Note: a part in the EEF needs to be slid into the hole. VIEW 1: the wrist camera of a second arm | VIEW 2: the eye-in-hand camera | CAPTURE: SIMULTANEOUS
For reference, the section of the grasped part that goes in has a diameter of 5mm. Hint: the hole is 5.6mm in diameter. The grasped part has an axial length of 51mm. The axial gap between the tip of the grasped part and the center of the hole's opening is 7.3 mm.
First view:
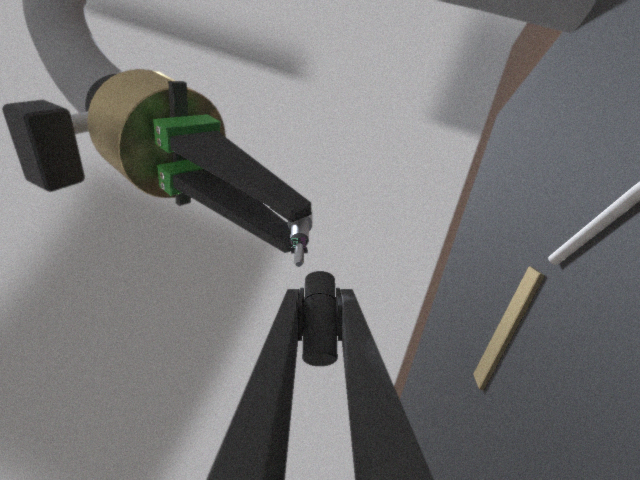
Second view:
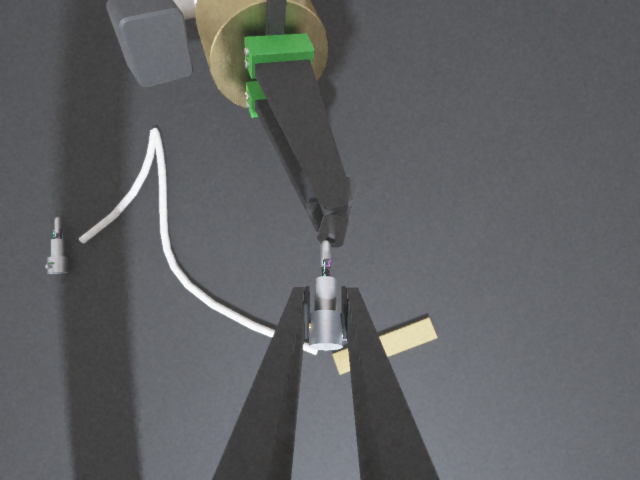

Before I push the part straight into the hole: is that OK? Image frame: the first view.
No. Tilt the part's tail end 14° to the near side, pivoting on its tip. Shift the part 11 mm right and 2 mm to the far side. Then slide it straight in.
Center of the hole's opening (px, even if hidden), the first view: (319, 279)
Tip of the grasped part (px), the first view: (298, 264)
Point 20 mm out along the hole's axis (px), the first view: (319, 248)
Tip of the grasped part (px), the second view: (325, 241)
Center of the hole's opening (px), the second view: (330, 240)
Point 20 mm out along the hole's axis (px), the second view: (321, 273)
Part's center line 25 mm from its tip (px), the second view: (325, 289)
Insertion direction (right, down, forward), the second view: [0.24, -0.85, 0.47]
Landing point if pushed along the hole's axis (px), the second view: (328, 229)
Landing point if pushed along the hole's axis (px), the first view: (298, 276)
